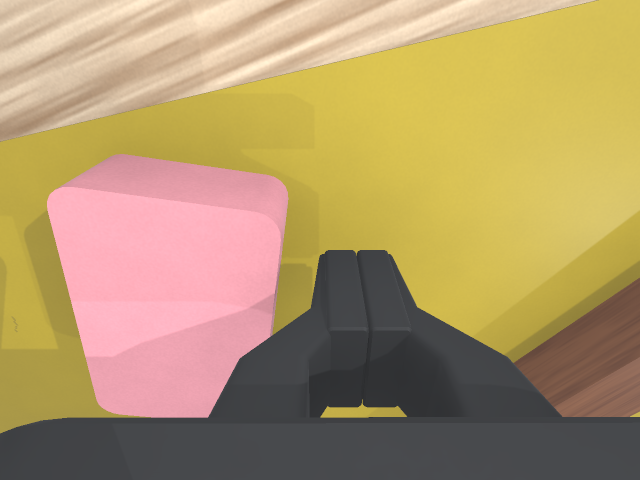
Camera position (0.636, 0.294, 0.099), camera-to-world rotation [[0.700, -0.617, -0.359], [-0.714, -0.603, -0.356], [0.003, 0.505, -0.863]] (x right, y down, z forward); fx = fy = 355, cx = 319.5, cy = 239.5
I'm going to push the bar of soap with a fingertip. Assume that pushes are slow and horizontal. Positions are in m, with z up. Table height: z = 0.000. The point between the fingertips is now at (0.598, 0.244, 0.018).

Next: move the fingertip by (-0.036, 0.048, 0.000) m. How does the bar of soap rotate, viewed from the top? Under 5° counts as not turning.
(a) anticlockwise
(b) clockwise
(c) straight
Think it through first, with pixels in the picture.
The push goes from (354, 286) to (136, 264).
In the picture, it goes mostly left.
The center of mass is at (188, 303). Projected to the push's height, it's at (181, 317).
The push's line passes above the center of mass.
Pushing left, above the center of mass, turns it counterclockwise.
Answer: a
